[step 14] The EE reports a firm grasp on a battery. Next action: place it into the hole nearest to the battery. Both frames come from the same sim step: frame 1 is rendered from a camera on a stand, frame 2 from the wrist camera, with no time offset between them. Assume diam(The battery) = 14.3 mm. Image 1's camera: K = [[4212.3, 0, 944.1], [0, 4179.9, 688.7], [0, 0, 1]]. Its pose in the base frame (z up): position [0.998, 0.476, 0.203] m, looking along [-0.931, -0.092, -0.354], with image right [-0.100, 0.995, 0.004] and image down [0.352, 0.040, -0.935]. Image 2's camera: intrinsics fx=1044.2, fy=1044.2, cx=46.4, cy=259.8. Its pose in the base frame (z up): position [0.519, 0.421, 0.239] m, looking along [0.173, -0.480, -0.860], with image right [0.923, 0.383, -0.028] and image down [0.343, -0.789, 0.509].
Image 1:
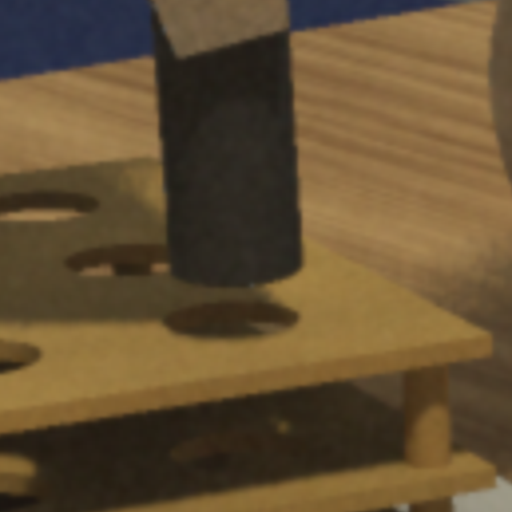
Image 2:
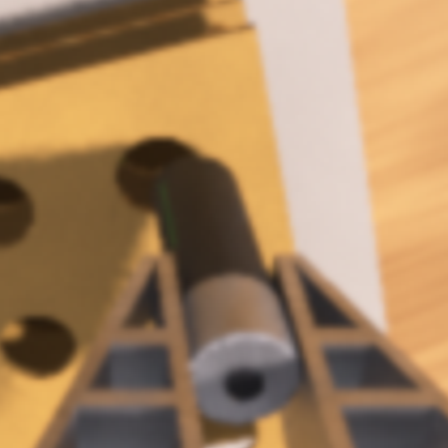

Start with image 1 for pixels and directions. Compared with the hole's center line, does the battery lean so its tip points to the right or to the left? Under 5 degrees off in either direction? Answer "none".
none
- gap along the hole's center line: 7 mm
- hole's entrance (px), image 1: (231, 319)
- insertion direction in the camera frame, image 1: [0.00, 0.94, 0.35]
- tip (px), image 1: (237, 270)
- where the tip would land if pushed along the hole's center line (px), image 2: (191, 174)
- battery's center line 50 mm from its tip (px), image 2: (243, 381)
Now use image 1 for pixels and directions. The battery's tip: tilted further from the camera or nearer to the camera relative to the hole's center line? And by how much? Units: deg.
further, 2 degrees
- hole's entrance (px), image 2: (158, 175)
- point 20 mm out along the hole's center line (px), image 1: (221, 141)
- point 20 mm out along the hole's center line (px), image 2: (167, 232)
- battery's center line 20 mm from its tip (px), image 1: (224, 90)
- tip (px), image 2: (194, 193)
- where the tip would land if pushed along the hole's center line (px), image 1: (240, 332)
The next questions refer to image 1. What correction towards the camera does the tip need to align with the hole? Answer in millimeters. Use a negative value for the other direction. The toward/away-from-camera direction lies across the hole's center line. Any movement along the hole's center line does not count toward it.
-5
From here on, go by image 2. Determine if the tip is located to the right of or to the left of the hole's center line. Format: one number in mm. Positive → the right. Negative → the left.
5
